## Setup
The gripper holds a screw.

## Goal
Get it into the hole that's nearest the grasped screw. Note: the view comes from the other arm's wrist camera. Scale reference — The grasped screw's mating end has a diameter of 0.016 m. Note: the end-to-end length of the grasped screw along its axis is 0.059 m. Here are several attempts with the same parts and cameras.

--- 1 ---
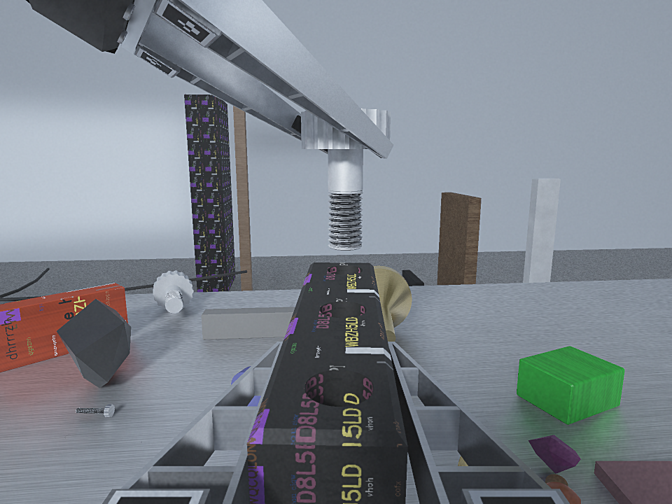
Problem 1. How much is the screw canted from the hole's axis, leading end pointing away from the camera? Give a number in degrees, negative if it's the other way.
0

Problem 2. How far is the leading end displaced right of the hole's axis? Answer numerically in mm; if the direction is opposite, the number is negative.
0.0
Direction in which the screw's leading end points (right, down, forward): [0.00, 0.97, 0.23]

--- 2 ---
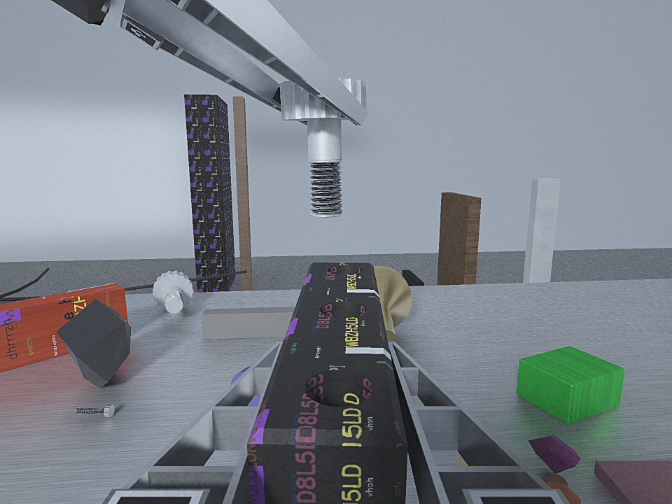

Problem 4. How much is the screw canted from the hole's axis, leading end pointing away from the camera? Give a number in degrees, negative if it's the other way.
2

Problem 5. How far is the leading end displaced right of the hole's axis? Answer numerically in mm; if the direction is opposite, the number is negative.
-8.8
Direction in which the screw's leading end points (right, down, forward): [0.02, 0.97, 0.26]

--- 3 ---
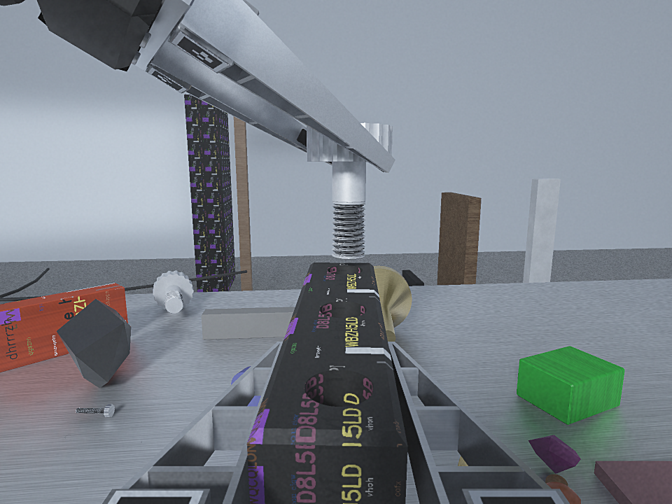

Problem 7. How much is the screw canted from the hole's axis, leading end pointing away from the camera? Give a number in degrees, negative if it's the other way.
-2

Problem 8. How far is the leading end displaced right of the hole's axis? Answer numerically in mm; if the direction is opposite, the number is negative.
1.5
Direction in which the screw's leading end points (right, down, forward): [0.00, 0.98, 0.20]

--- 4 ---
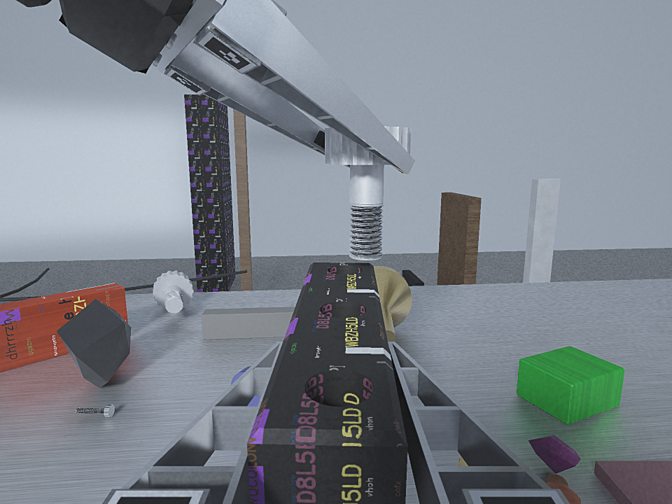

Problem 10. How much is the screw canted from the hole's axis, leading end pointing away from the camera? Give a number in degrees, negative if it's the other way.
0

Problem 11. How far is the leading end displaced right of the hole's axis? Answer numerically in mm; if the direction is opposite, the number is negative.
9.6
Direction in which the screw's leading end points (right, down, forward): [0.00, 0.97, 0.23]

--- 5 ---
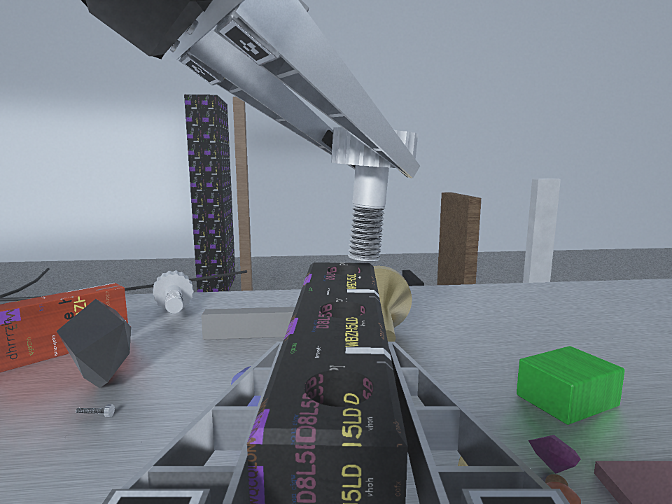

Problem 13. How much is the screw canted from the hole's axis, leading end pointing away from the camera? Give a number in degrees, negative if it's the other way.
-1

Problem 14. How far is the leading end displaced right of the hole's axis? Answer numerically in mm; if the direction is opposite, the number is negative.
8.9
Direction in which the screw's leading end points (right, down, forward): [-0.07, 0.97, 0.22]

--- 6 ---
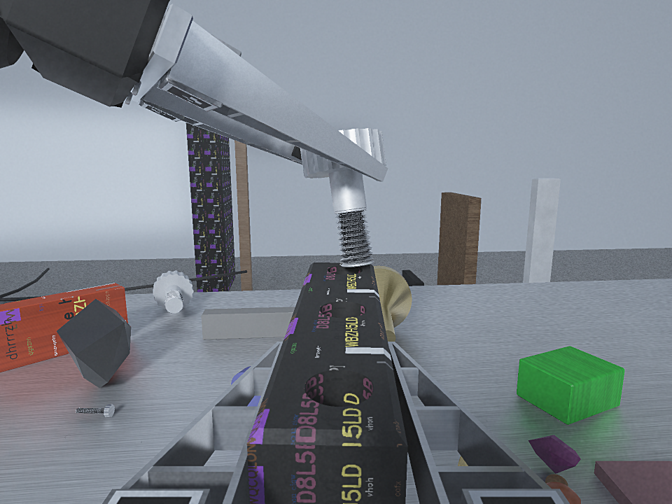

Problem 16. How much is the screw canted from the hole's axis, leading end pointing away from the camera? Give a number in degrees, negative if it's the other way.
-8

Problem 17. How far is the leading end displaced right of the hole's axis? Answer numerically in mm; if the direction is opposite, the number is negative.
5.9
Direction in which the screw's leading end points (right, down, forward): [0.14, 0.99, 0.08]

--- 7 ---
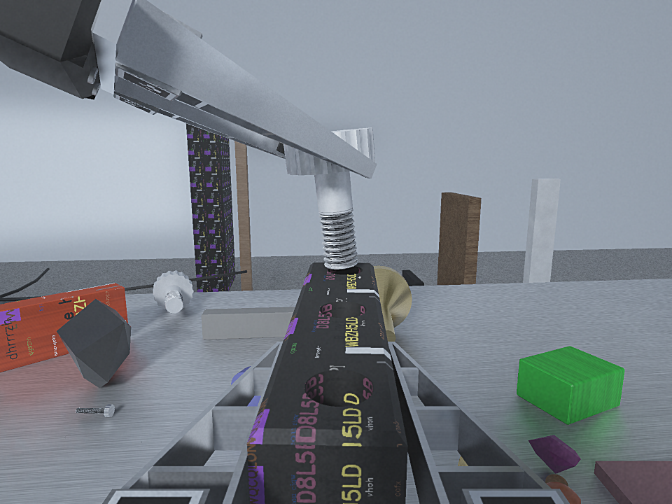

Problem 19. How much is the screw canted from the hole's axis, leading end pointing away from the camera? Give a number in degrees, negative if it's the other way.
3

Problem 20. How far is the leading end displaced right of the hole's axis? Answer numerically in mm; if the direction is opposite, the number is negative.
-1.7
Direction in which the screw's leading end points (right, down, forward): [0.10, 0.95, 0.28]

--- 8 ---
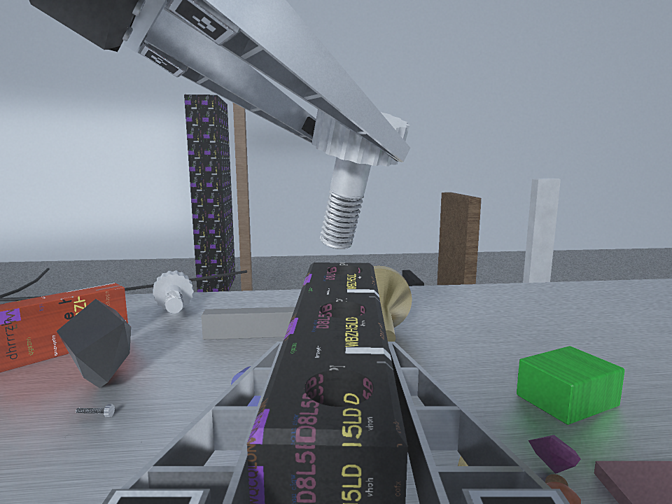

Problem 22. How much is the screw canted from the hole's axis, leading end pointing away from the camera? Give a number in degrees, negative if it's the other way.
14

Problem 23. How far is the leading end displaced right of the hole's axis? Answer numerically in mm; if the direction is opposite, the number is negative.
-4.3
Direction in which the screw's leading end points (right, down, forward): [-0.20, 0.87, 0.45]
